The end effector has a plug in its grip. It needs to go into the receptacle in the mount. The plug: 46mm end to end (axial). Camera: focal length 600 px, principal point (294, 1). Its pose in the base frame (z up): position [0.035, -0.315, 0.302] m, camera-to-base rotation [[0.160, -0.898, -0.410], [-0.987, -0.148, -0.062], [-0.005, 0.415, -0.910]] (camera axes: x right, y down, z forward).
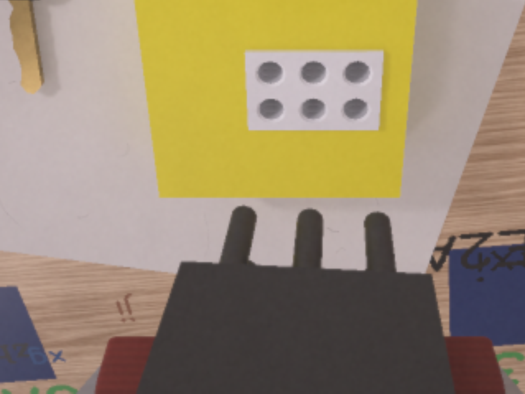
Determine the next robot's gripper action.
Swing the plug's tail end 3.6° to the right and 5.8° away from the viewer, pivoting on its leading end. Shift the plug 2.0 mm to the right and 6.1 mm away from the viewer. Then slide it straight in.
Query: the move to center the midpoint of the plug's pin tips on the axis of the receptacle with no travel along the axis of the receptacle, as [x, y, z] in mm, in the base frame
[-5.6, -3.2, 0.0]
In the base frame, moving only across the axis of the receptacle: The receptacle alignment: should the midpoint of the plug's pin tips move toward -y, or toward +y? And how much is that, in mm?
3.2 mm -y
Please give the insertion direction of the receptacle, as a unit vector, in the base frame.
[0.00, 0.00, -1.00]
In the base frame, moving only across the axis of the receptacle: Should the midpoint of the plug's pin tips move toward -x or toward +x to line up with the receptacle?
-x
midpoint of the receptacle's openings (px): (313, 92)
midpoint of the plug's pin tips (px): (310, 246)
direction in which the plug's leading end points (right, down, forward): [0.07, -0.32, 0.94]
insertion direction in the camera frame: [0.01, -0.41, 0.91]
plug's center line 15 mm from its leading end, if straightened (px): (311, 320)
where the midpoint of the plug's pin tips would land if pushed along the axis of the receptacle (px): (305, 74)
